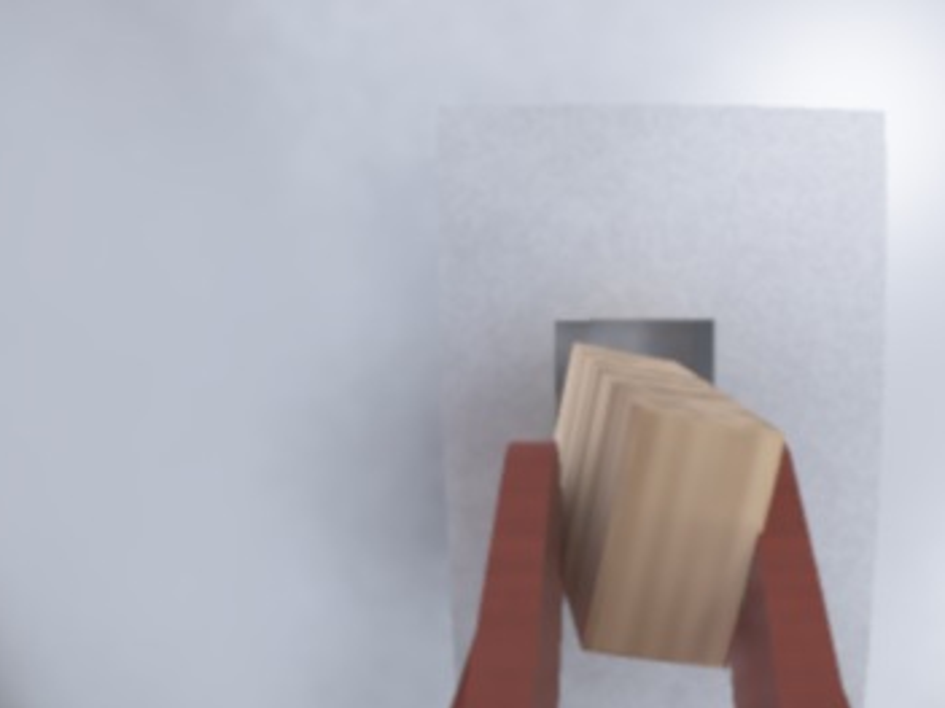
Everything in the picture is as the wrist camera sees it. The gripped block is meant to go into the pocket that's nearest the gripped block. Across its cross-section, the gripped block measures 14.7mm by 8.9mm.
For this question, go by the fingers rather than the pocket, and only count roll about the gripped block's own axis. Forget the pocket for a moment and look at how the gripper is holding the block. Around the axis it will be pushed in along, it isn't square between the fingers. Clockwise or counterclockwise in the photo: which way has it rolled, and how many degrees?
clockwise, 12 degrees

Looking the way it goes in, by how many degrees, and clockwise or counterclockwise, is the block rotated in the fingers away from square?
It's rotated 12° clockwise away from square.

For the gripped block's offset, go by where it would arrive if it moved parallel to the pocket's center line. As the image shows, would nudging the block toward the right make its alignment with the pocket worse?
No

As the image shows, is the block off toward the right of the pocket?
No

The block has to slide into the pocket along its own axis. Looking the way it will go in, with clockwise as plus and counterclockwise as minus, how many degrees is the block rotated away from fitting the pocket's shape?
+12°

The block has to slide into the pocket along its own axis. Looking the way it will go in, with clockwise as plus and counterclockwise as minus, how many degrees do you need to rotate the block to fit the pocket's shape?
-12°

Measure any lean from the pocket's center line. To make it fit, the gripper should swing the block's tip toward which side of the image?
Right
